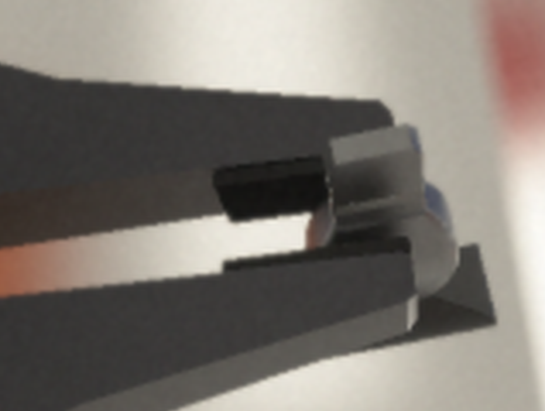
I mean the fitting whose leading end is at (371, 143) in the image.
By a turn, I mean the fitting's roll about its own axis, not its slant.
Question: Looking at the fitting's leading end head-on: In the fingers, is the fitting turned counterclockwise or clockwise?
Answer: Counterclockwise
